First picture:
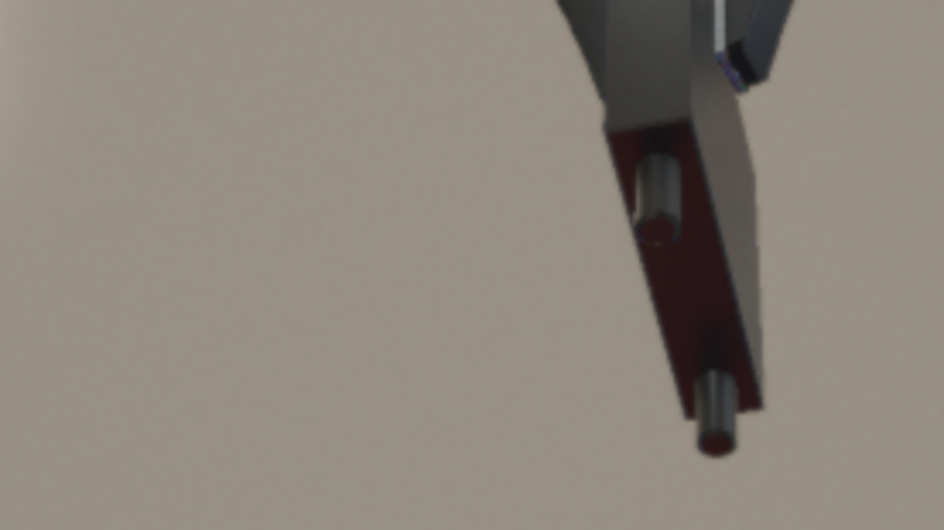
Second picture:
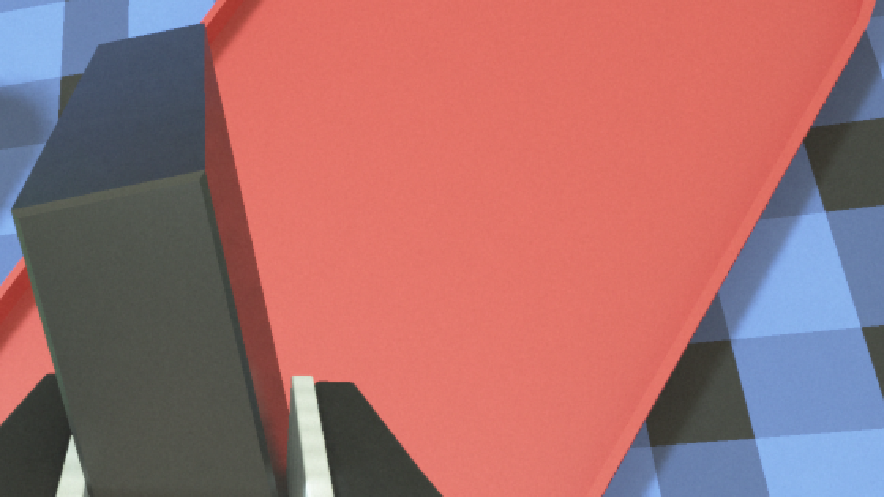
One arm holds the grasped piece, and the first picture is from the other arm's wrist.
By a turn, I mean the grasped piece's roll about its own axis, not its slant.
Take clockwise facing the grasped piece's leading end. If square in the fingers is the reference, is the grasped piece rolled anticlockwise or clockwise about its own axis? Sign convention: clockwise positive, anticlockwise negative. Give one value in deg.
14

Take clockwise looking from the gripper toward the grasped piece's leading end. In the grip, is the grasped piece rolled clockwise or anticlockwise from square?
anticlockwise

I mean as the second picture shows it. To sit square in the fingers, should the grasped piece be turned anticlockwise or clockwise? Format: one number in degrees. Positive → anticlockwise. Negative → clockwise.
-14

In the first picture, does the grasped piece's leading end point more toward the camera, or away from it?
toward

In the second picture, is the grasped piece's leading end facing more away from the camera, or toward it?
away

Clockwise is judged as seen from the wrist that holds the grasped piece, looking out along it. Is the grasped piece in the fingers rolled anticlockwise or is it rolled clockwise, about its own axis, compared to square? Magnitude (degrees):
14° anticlockwise
